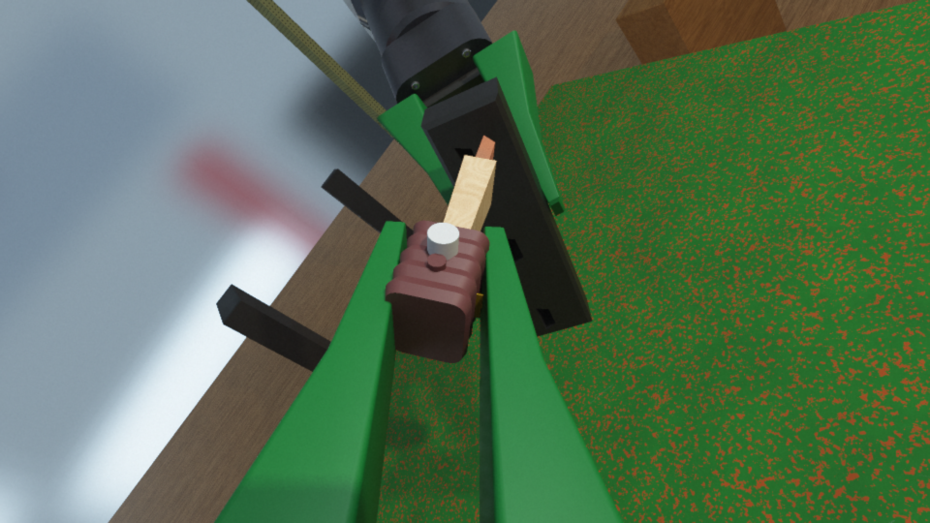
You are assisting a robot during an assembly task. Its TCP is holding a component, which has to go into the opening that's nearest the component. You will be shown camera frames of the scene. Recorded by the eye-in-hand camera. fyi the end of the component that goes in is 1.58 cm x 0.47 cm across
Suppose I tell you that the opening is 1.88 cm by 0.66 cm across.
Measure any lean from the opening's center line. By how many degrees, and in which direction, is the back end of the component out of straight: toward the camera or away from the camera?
5.3°, away from the camera
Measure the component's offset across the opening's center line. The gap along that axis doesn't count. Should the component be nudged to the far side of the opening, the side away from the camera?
Yes
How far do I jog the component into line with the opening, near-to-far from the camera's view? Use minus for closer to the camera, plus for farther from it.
+11 mm
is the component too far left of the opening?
no
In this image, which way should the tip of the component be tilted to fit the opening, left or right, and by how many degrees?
Left, 11.3 degrees
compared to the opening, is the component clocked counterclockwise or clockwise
clockwise
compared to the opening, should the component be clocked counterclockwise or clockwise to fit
counterclockwise
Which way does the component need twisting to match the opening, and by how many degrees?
Counterclockwise, 28.8°
